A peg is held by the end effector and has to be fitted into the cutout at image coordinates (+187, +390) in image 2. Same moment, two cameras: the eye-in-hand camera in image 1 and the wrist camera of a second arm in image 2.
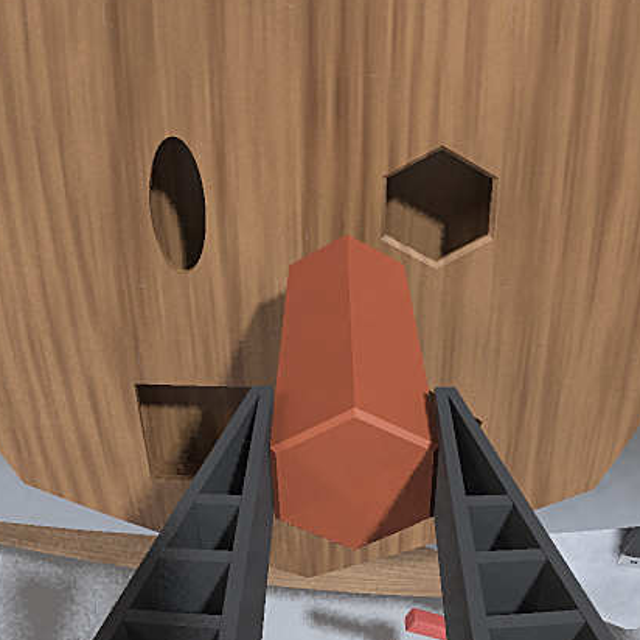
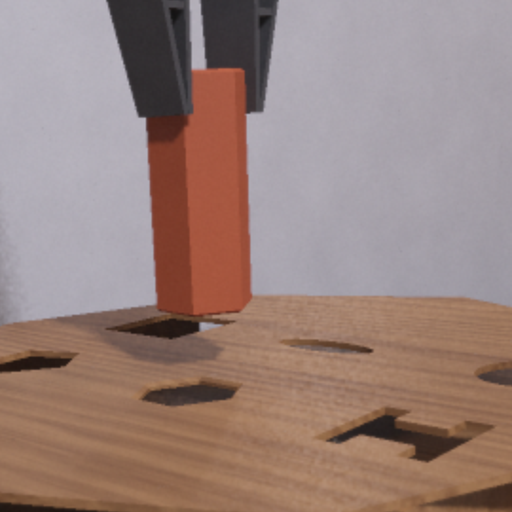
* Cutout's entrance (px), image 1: [439, 208]
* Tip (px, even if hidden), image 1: [346, 292]
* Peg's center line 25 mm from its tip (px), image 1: [349, 359]
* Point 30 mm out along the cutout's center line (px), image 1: [456, 274]
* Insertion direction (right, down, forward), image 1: [-0.04, -0.39, 0.92]
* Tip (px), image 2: [205, 306]
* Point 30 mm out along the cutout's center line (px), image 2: [180, 265]
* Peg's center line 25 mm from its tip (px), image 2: [200, 208]
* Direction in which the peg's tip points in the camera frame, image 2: [0.04, 0.96, 0.28]
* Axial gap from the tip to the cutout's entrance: 16.2 mm
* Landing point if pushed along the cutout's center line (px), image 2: [208, 368]
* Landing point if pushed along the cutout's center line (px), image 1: [346, 256]
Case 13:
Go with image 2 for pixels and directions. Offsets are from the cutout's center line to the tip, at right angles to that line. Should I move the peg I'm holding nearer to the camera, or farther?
I should move it nearer.
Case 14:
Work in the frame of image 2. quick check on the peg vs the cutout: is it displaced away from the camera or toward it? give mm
away from the camera, 21.6 mm
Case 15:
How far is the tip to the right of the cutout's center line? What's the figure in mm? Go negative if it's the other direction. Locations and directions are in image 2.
+5.5
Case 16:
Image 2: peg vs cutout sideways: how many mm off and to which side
5.5 mm, right
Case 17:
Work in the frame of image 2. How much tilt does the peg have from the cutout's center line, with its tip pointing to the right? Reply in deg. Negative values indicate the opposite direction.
-1
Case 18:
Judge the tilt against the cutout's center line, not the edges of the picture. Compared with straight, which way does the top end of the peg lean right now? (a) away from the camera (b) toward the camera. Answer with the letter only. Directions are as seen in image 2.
b
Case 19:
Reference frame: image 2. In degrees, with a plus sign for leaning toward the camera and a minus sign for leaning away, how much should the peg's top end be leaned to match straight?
-2°
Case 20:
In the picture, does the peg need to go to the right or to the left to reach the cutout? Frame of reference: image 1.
It needs to go to the right.
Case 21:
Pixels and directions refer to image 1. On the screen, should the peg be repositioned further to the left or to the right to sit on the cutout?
It should be repositioned further to the right.
